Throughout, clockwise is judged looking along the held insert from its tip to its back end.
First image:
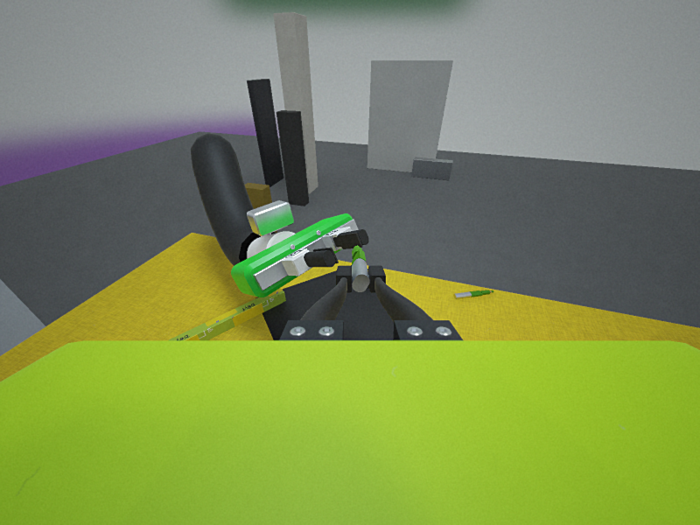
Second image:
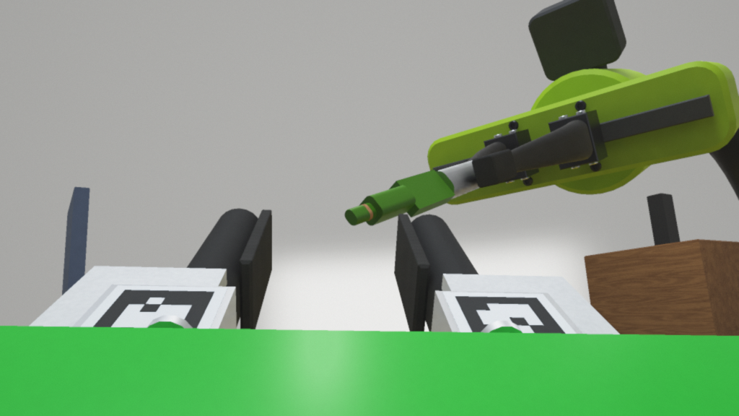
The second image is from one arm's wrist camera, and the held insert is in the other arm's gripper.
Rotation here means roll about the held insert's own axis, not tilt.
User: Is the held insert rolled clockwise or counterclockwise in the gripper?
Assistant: Counterclockwise
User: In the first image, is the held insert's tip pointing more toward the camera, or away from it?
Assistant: Away
